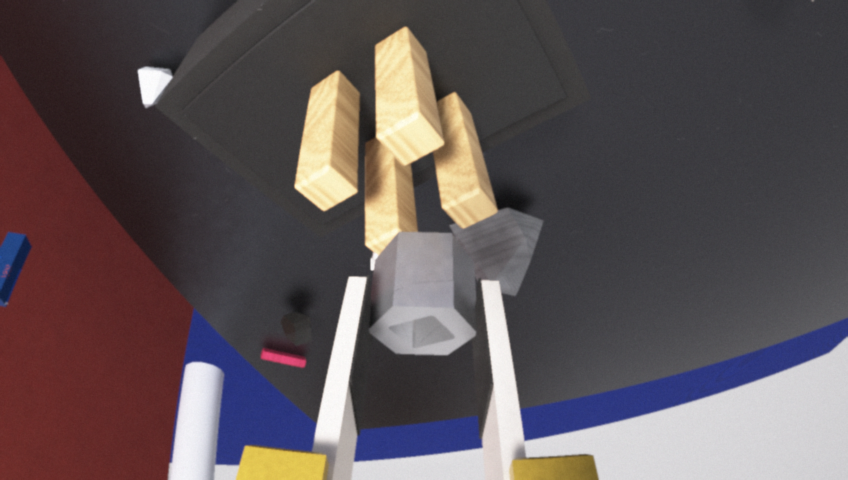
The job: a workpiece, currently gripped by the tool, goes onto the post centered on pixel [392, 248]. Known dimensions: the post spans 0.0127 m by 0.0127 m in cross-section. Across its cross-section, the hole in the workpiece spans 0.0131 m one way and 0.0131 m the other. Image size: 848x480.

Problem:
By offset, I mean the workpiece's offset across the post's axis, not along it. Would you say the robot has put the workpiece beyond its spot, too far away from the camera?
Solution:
No
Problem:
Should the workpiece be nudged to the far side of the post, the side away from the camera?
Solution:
Yes
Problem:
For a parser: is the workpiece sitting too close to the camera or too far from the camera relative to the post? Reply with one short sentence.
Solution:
It is too close to the camera.
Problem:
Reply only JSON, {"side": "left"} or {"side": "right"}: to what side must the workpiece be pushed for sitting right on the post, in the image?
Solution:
{"side": "left"}
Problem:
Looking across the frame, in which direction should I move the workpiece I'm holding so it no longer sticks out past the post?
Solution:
To the left.
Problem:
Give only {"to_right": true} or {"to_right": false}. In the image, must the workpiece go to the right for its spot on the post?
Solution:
{"to_right": false}
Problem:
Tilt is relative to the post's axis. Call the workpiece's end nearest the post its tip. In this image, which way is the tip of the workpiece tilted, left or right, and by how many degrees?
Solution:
Right, 6.2 degrees
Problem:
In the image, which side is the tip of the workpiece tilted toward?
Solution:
Right
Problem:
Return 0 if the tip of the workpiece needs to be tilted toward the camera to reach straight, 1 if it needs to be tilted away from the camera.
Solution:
0
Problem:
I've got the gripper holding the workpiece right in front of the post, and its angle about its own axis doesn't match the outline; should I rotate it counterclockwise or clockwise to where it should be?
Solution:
Rotate it 3.5° counterclockwise.
